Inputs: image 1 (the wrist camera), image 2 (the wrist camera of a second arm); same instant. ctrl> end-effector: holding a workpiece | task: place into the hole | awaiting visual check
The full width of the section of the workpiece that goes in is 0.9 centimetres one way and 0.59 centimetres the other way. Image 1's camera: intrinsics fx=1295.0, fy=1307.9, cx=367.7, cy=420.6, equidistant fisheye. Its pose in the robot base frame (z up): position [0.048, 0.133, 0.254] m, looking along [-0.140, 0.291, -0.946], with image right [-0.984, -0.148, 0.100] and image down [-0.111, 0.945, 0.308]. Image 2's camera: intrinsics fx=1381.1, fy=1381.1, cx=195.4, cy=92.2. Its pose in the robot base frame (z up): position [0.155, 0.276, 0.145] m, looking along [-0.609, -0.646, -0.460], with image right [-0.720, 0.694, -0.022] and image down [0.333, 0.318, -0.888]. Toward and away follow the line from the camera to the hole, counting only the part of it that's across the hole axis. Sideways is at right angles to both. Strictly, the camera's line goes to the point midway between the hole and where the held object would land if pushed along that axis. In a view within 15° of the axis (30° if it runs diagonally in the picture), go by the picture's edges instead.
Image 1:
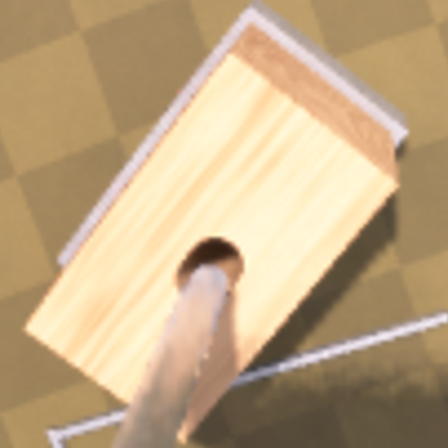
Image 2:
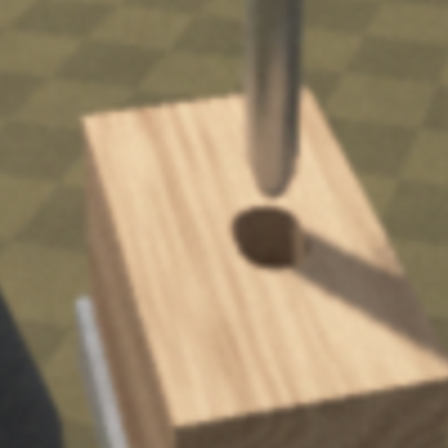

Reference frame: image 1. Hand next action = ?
It's lined up and straight, so slide it straight in.
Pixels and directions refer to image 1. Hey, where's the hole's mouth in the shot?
(209, 272)
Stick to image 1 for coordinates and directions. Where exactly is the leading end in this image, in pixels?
(206, 284)
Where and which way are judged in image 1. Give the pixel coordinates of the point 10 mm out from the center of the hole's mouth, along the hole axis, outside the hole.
(202, 293)
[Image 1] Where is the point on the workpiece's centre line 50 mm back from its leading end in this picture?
(157, 409)
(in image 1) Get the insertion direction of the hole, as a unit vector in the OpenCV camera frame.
[0.00, -0.42, 0.91]
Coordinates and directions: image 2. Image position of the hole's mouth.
(270, 236)
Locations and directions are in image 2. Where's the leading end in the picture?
(270, 185)
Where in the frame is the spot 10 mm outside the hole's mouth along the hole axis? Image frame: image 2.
(273, 176)
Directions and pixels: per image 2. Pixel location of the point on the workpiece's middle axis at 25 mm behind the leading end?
(274, 15)
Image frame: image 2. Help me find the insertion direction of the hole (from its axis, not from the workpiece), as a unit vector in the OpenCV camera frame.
[-0.01, 0.81, 0.59]
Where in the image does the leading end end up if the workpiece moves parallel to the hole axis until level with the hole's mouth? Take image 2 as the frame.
(267, 232)
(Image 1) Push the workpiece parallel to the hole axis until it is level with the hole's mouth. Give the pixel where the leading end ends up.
(211, 268)
